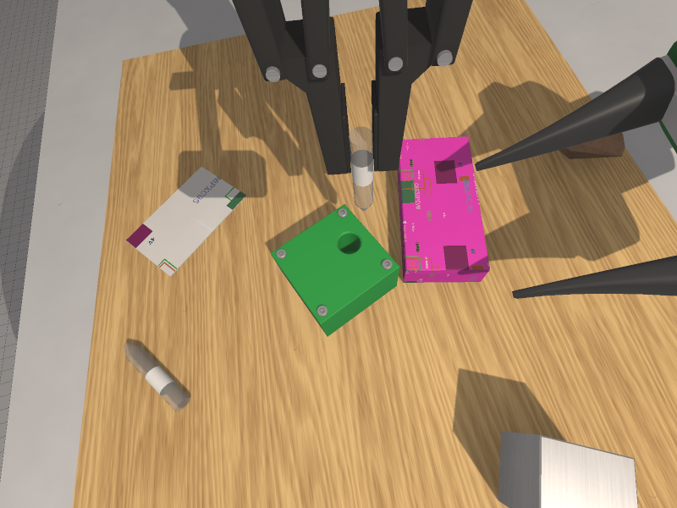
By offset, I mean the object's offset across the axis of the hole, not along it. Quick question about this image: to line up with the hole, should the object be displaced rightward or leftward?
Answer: It should be displaced leftward.
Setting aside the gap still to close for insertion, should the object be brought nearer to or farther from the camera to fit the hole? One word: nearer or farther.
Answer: nearer
